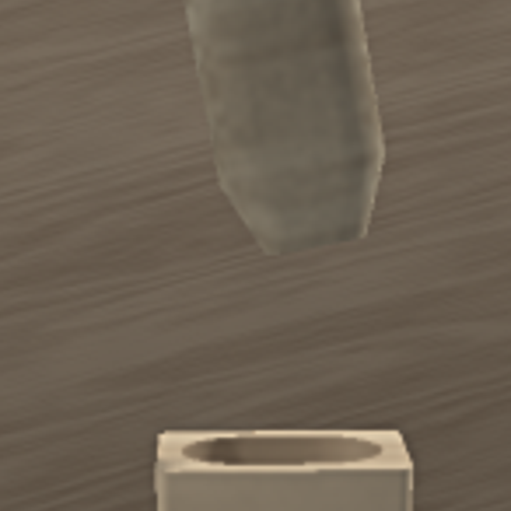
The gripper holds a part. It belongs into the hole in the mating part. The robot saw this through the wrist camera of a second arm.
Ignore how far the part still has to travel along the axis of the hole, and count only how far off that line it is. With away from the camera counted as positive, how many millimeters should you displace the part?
-1.9 mm
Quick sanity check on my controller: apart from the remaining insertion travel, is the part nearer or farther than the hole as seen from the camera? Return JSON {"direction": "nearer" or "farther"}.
{"direction": "farther"}
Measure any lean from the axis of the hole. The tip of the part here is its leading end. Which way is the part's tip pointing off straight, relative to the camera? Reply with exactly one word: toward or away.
toward
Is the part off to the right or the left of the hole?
It's off to the right.
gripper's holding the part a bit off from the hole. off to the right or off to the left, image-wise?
to the right
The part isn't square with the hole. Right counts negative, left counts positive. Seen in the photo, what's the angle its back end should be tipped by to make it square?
-11°
